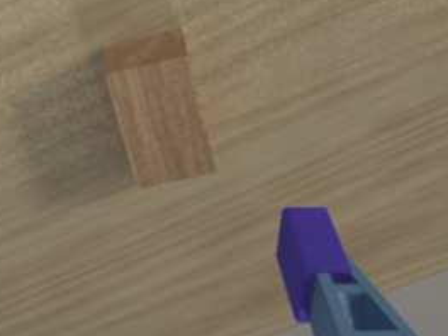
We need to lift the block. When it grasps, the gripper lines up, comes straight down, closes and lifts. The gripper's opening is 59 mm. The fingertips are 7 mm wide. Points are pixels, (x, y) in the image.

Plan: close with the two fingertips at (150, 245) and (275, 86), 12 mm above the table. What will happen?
A finger catches its edge, and pushes it aside.
